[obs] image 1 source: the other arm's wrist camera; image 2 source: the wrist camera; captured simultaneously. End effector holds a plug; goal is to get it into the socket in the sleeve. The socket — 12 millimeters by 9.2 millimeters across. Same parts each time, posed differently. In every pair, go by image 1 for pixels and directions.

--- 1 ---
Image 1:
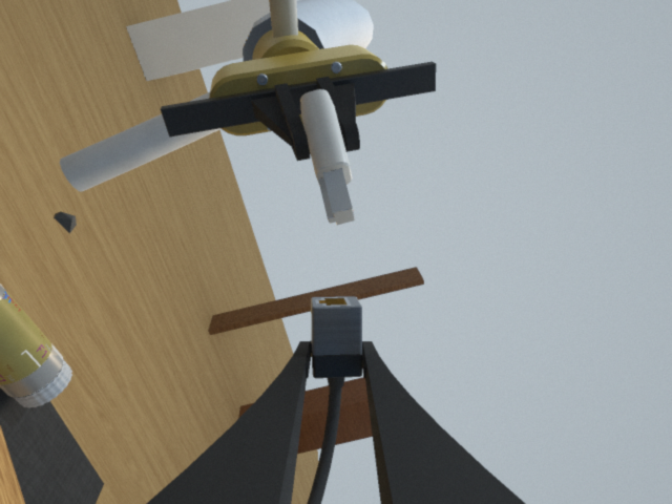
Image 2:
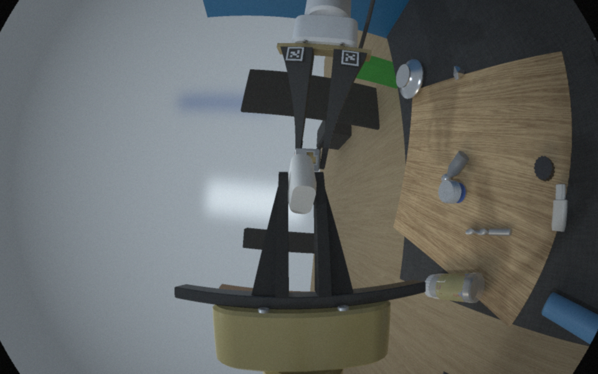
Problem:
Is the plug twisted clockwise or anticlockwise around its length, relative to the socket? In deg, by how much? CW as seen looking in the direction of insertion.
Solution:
Clockwise, 9°
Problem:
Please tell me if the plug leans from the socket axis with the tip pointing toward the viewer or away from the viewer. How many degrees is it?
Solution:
Toward, 23°
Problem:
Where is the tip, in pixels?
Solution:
(344, 217)
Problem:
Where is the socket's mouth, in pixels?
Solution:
(335, 301)
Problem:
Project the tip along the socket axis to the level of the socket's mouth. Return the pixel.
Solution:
(344, 303)

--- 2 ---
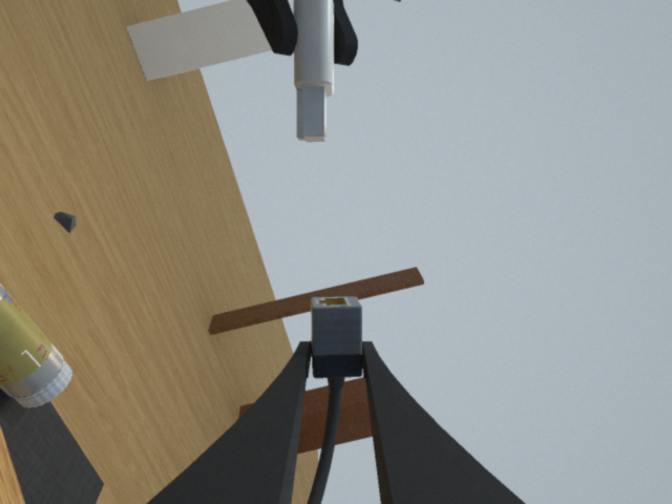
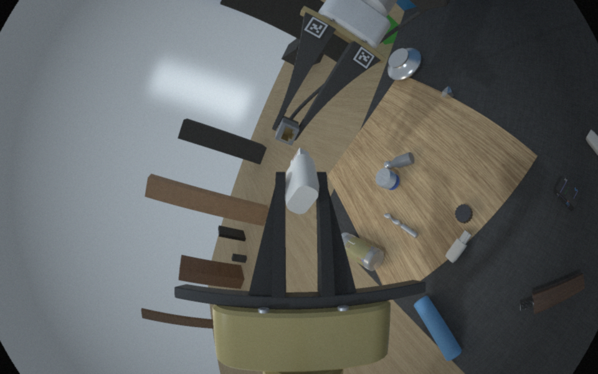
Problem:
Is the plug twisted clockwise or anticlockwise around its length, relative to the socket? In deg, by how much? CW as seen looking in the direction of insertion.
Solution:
Clockwise, 5°
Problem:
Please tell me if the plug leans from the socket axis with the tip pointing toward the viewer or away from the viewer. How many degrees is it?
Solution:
0°
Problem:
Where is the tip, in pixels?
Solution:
(314, 139)
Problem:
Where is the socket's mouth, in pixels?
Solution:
(335, 301)
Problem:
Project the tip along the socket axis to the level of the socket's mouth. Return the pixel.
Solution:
(316, 306)

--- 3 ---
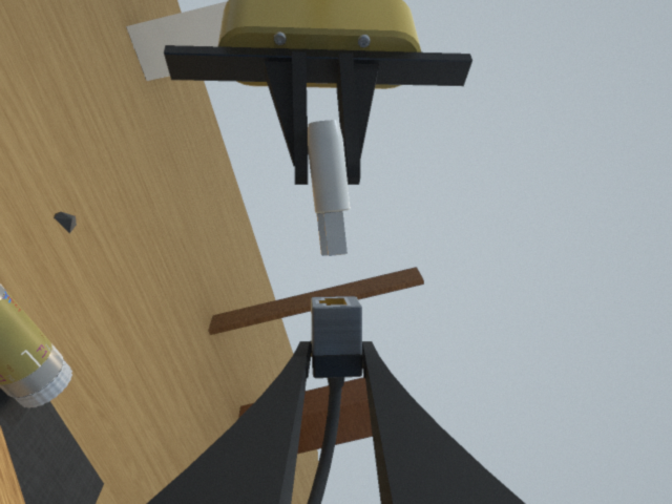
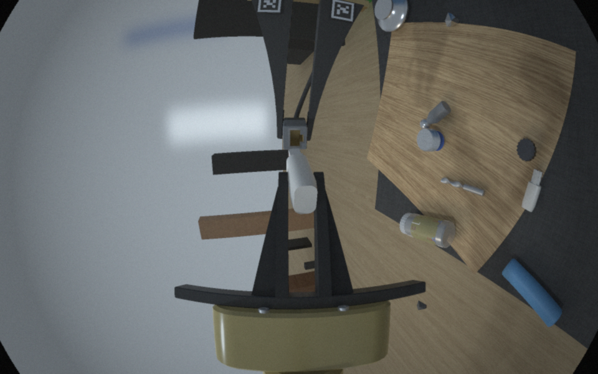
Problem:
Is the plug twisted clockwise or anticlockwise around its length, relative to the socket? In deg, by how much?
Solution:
0°
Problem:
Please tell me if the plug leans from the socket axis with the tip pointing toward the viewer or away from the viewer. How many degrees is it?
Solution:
0°
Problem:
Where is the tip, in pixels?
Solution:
(336, 253)
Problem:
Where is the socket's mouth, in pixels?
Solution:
(335, 301)
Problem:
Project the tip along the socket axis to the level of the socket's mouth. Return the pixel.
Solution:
(336, 297)

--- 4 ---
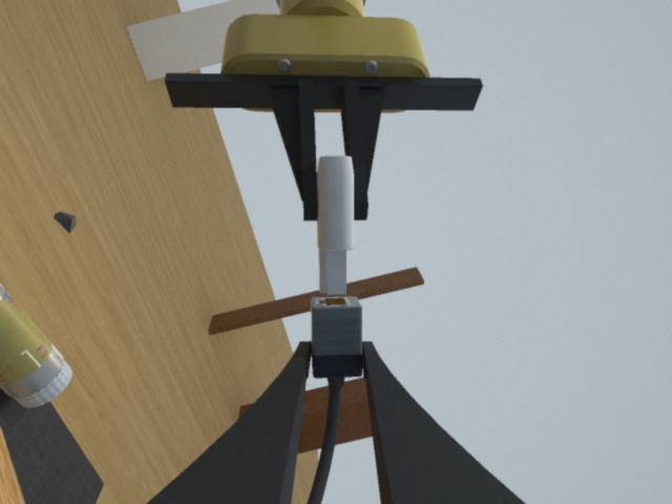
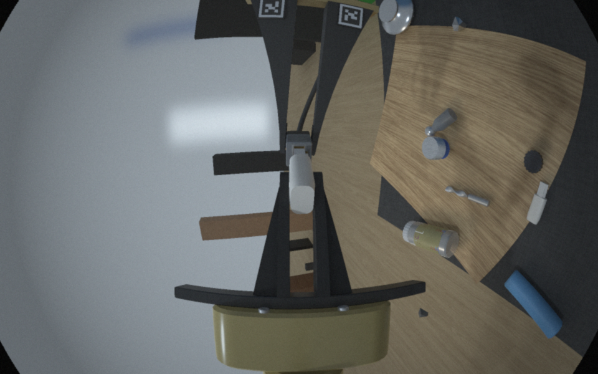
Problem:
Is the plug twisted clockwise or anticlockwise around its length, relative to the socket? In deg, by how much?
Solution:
0°
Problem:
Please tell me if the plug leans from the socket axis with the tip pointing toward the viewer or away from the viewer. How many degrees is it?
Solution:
0°
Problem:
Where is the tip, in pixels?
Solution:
(335, 291)
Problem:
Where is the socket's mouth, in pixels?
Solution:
(335, 301)
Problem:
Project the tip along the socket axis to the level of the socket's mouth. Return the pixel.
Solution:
(335, 301)

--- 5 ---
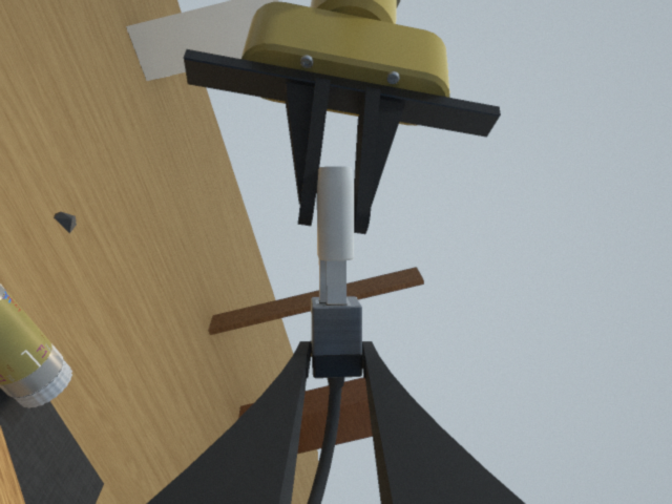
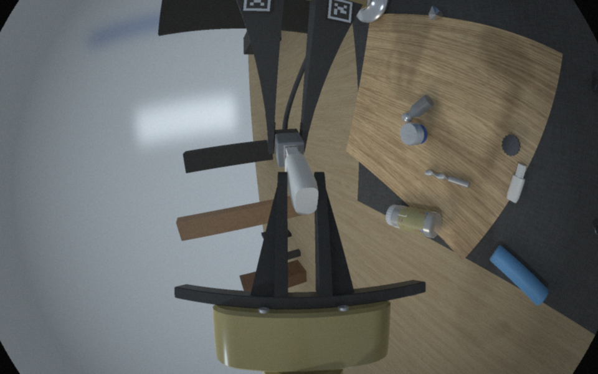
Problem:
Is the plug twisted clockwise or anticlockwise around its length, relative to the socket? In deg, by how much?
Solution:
0°
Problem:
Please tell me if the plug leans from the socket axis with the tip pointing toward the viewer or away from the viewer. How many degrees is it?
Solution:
0°
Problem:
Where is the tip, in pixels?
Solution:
(335, 301)
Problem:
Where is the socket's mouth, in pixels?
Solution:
(335, 301)
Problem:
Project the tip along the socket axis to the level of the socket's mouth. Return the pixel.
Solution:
(335, 301)

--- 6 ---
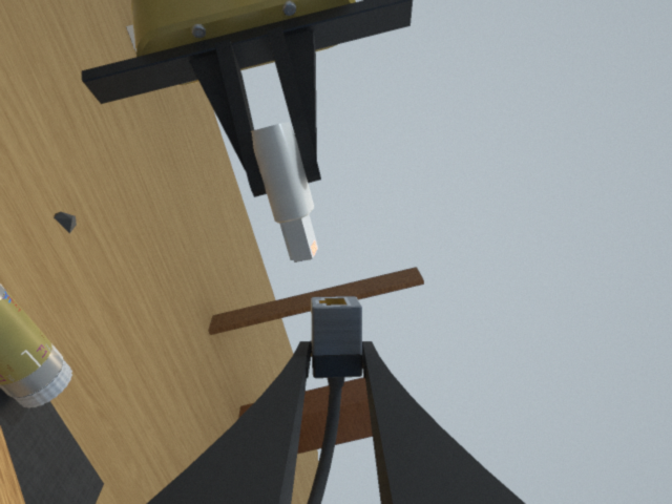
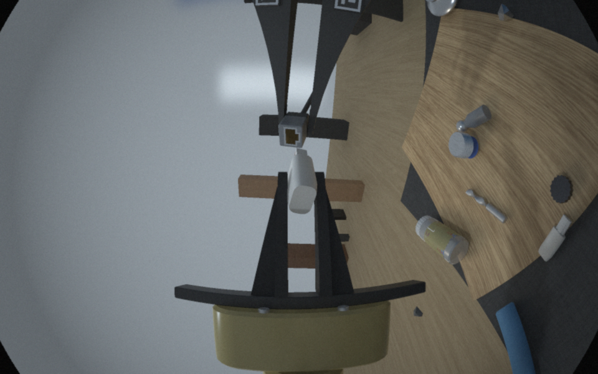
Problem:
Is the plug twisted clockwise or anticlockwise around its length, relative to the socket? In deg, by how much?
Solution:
Clockwise, 14°
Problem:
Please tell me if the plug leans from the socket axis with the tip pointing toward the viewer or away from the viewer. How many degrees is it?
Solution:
Away, 10°
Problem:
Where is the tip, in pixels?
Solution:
(306, 255)
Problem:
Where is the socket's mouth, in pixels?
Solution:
(335, 301)
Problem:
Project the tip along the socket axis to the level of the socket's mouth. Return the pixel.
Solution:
(307, 299)
